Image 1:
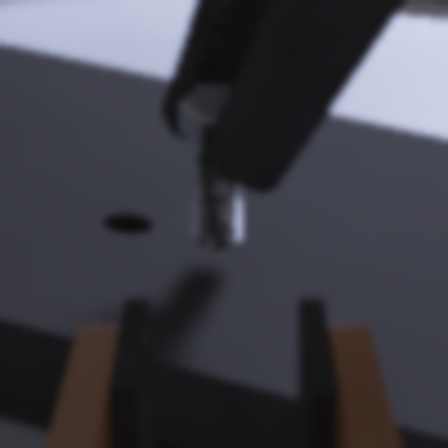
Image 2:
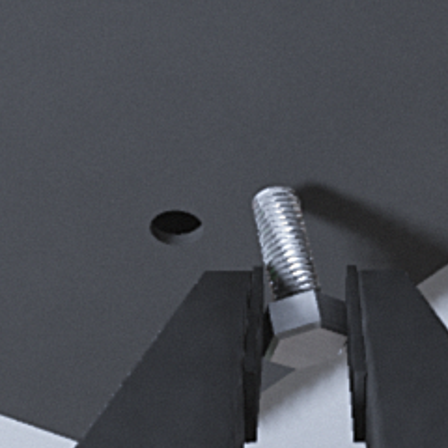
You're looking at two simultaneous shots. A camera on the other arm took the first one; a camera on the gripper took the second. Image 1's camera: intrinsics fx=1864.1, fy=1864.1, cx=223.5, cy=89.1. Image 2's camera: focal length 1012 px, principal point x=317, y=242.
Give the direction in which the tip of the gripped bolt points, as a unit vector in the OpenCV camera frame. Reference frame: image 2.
[-0.20, -0.81, 0.55]
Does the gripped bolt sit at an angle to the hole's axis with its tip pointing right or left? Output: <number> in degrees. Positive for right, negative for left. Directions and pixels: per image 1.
3
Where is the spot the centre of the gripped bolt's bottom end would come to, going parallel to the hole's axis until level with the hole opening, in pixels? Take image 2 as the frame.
x=274, y=182
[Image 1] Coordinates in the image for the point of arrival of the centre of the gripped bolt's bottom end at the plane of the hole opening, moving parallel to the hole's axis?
x=215, y=259
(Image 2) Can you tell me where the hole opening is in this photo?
x=176, y=228
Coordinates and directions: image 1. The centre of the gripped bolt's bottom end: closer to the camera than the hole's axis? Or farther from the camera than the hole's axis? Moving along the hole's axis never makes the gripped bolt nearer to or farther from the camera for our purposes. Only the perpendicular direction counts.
Closer
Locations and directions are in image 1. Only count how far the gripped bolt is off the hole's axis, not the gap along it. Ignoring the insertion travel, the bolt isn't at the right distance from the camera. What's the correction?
Move it farther from the camera.
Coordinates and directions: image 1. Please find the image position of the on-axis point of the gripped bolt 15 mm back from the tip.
x=219, y=144
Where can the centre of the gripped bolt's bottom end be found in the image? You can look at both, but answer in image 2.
x=275, y=199
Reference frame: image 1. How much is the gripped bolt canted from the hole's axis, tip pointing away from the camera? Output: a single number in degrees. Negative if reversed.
11
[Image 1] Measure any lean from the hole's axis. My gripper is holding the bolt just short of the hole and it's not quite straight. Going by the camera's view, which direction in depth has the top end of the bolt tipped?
Toward the camera
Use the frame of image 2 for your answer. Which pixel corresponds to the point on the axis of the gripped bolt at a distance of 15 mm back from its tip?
x=297, y=299
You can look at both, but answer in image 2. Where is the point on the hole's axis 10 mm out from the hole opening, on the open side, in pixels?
x=173, y=286
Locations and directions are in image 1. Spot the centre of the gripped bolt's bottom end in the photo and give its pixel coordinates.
x=216, y=238
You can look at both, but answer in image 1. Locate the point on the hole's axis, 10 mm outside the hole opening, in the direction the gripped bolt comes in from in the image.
x=133, y=157
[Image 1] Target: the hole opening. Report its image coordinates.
x=128, y=223
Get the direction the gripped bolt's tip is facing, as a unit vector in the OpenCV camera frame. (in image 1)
[-0.02, 0.86, 0.51]
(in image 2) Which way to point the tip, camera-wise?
Away from the camera.
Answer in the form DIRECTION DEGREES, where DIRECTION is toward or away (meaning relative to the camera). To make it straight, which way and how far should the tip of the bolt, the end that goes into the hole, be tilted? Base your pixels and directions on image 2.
away 6
